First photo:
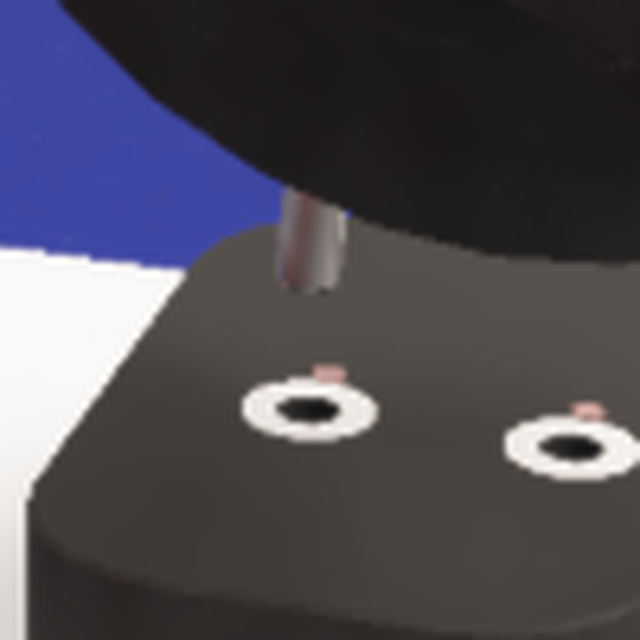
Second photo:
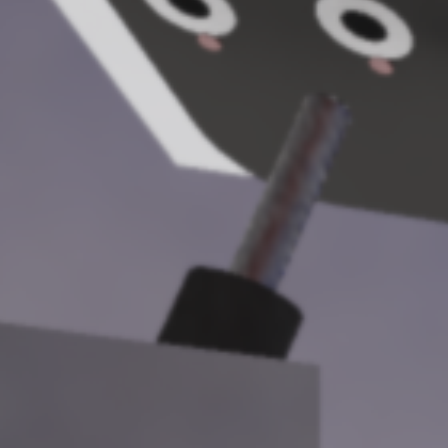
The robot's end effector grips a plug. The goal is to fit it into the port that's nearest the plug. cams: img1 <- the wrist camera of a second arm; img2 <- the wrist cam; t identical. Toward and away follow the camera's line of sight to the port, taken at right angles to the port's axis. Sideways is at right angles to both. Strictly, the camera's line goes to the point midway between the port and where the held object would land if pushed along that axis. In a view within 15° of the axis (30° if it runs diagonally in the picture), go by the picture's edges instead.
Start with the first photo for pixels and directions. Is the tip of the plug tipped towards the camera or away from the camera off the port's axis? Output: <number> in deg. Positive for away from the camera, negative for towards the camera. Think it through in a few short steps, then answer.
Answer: If it were straight, the plug would be seen about 67° from end-on
It's seen about 71° from end-on
Its rear end leans 71 - 67 = 4° away from the camera, so its tip points towards the camera
=> -4
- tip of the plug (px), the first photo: [305, 286]
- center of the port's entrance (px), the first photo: [308, 410]
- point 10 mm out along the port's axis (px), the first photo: [314, 258]
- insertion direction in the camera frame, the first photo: [-0.04, 0.82, 0.58]
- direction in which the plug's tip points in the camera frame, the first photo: [-0.12, 0.85, 0.52]
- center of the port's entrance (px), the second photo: [364, 25]
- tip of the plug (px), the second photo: [331, 102]
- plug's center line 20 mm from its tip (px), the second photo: [236, 318]
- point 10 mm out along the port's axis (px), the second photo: [323, 122]
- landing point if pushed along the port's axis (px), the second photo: [366, 21]
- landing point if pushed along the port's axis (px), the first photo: [300, 413]
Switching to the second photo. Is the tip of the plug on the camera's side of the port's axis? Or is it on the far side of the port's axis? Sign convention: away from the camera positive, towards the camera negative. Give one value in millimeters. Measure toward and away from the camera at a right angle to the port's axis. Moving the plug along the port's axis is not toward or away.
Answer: -0.7
